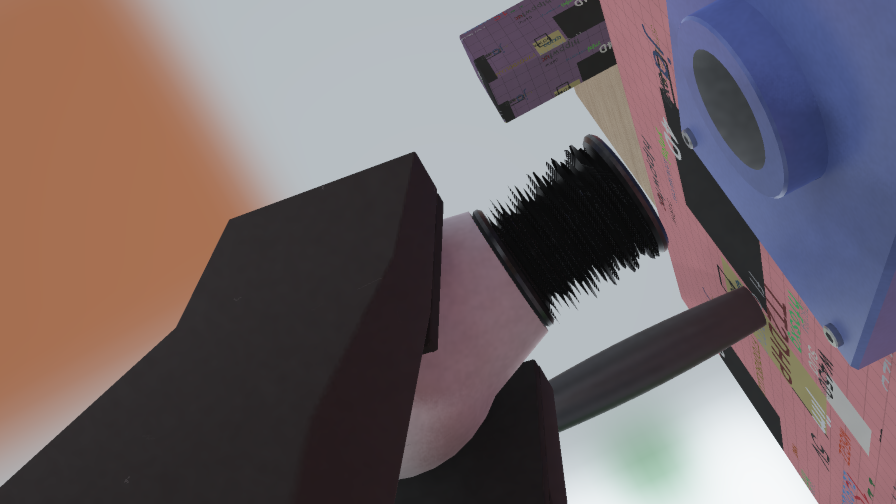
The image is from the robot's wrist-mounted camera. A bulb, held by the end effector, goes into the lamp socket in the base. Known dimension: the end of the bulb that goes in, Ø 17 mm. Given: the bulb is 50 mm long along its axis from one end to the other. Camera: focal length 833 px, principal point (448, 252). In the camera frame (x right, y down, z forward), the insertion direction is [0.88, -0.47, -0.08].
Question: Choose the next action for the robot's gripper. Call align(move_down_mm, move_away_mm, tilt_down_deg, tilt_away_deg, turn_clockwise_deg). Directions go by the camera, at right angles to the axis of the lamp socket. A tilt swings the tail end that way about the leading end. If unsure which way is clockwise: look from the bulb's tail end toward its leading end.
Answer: align(-3.2, 17.3, -6, 0, 0)
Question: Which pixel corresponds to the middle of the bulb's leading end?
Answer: (629, 190)
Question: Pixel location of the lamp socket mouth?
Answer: (727, 110)
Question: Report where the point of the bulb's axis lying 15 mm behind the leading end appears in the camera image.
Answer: (522, 261)
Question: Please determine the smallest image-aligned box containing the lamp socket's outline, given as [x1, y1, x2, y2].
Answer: [692, 49, 765, 169]
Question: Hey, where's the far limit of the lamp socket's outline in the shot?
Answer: (711, 119)
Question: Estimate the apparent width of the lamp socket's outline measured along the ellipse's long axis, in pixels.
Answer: 135
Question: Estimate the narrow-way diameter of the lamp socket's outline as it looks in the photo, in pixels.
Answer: 40
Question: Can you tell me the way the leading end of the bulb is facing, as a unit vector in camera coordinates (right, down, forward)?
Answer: [0.83, -0.56, -0.07]
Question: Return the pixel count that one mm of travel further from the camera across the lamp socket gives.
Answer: 2.2
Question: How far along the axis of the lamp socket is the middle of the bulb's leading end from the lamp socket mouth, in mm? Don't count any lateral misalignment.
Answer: 19 mm
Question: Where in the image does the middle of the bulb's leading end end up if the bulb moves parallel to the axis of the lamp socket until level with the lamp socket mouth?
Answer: (779, 112)
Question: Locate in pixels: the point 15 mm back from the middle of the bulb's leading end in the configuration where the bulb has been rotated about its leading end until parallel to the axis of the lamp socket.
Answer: (515, 250)
